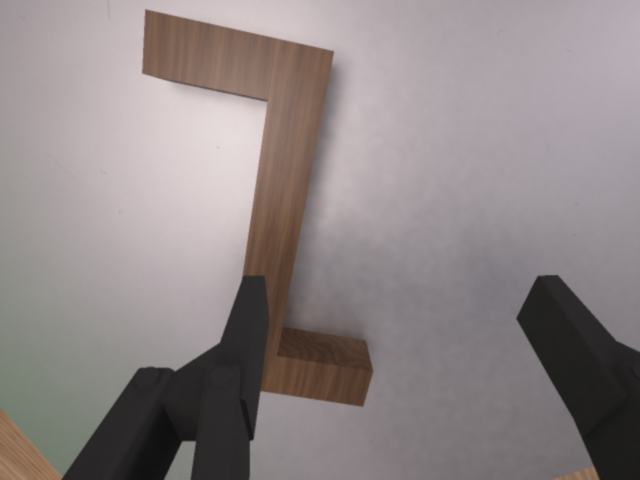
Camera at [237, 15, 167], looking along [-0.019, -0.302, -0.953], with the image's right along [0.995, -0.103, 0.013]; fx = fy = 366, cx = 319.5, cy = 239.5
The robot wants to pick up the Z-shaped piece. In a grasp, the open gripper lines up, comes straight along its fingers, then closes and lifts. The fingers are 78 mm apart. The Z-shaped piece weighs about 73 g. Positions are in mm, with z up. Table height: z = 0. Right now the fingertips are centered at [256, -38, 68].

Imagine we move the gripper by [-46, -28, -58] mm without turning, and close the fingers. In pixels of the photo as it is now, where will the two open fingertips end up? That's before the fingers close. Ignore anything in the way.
[194, 305] and [357, 305]

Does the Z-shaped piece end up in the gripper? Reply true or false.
true

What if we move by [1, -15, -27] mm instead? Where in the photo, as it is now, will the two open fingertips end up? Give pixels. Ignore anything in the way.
[284, 301] and [487, 301]

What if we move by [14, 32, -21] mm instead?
[302, 178] and [538, 178]

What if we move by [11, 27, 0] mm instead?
[293, 205] and [573, 205]

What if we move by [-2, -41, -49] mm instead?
[288, 331] and [457, 331]

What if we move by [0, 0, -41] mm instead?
[280, 252] and [470, 252]

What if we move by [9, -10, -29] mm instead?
[305, 284] and [507, 284]

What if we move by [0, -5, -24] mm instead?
[277, 280] and [489, 280]

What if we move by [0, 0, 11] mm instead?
[262, 317] and [548, 316]
